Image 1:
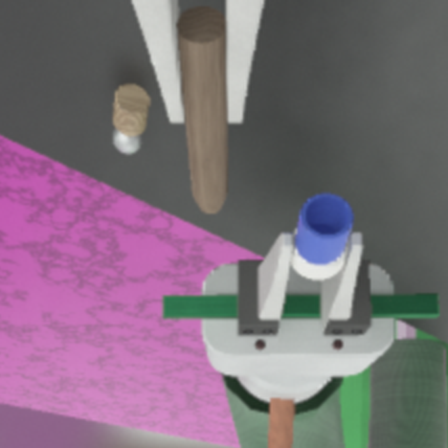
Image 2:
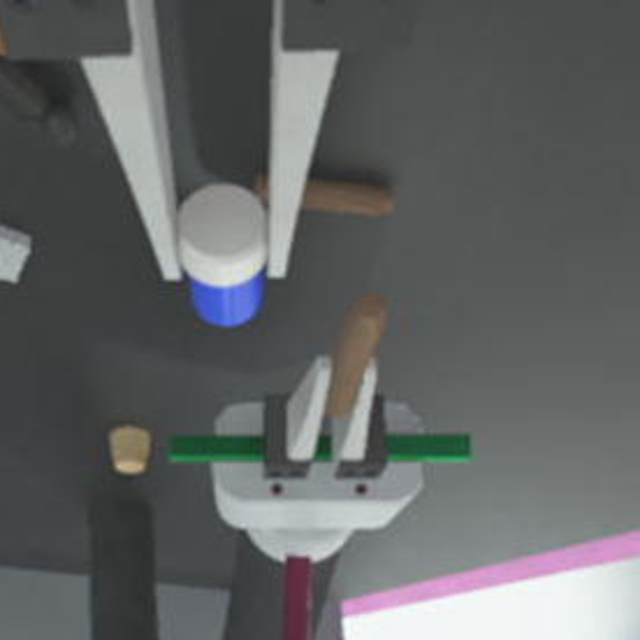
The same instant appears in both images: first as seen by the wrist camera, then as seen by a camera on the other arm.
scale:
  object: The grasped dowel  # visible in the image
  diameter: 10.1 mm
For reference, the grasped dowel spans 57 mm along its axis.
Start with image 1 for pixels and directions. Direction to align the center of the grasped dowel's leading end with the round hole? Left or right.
right
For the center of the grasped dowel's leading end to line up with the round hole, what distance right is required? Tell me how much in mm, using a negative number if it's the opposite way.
34.5
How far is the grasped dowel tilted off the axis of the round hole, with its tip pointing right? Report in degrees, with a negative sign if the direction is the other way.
-1
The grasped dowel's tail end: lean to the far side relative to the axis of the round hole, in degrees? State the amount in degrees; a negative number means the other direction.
3
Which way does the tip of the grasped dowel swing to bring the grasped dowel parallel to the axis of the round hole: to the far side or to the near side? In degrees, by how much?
3° to the far side
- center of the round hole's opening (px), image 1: [327, 215]
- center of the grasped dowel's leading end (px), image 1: [210, 204]
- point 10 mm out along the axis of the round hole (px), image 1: [332, 195]
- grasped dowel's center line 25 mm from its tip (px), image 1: [207, 141]
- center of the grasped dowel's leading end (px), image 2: [370, 304]
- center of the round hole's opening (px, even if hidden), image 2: [226, 296]
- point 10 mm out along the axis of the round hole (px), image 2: [228, 321]
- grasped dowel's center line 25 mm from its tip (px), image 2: [352, 355]
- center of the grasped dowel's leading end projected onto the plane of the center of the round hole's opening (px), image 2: [374, 291]
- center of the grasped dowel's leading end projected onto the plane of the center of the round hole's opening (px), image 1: [211, 214]
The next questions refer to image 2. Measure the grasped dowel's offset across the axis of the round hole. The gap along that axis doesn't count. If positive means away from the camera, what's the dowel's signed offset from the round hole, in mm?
+5.0 mm
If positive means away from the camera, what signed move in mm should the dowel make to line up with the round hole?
-5.0 mm
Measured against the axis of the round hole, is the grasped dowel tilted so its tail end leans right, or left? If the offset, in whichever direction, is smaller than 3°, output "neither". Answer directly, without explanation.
neither
